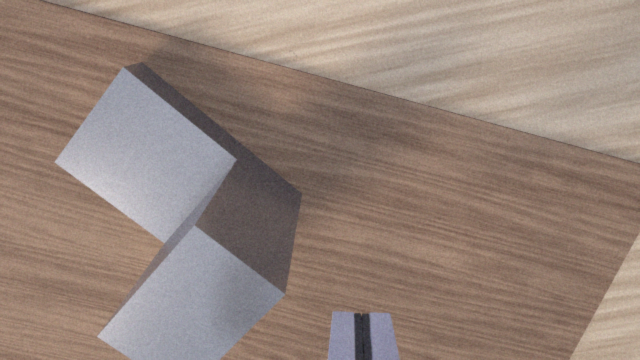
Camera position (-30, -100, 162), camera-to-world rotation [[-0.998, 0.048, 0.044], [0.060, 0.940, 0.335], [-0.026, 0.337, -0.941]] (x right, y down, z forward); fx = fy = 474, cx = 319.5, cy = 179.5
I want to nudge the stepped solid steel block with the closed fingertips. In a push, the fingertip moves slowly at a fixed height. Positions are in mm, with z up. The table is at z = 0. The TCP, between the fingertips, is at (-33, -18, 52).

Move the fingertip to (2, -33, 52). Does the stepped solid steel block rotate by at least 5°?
No
